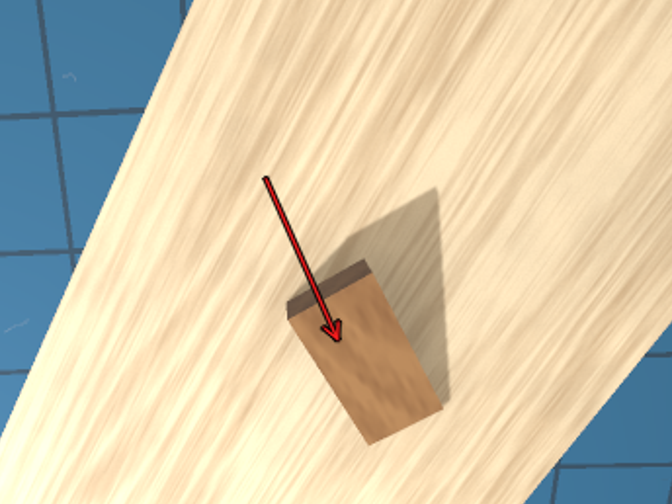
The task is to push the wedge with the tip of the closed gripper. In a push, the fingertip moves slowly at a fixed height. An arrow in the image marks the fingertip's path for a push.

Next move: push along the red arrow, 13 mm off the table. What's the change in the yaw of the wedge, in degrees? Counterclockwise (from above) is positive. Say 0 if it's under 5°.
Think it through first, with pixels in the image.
The push goes from [265, 178] to [337, 339].
In the image, it goes mostly down.
The center of mass is at [357, 343].
The push's line passes left of the center of mass.
Pushing down, left of the center of mass, turns it counterclockwise.
Answer: 7
